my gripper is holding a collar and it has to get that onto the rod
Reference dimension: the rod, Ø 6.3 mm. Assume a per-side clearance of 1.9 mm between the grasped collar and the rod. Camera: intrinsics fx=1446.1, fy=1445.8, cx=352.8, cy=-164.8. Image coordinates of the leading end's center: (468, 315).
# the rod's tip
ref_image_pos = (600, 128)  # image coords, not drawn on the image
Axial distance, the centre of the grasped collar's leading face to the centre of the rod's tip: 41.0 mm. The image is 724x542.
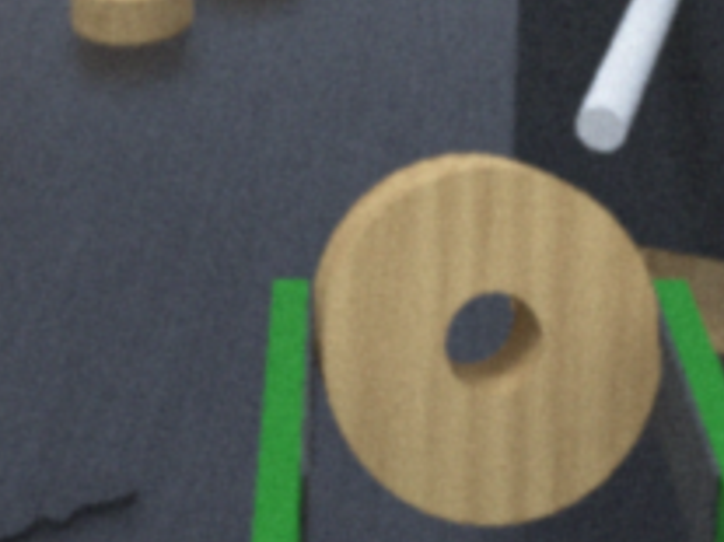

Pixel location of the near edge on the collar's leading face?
(512, 161)
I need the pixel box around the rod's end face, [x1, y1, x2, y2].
[577, 106, 624, 150]
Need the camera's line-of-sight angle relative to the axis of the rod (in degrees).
28
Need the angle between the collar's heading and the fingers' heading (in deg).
24
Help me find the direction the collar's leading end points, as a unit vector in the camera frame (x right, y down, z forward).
[-0.12, 0.12, 0.99]
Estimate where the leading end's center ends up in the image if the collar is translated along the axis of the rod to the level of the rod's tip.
(551, 145)
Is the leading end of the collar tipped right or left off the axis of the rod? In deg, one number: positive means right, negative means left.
-16
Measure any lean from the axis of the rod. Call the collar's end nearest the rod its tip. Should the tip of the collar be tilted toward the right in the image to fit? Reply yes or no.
yes
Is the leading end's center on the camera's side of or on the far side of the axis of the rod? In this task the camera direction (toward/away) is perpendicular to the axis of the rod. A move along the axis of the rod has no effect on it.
far side
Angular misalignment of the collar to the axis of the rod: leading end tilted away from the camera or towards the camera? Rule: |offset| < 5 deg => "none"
away
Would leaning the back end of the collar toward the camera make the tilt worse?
Yes
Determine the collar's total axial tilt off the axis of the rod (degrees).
35
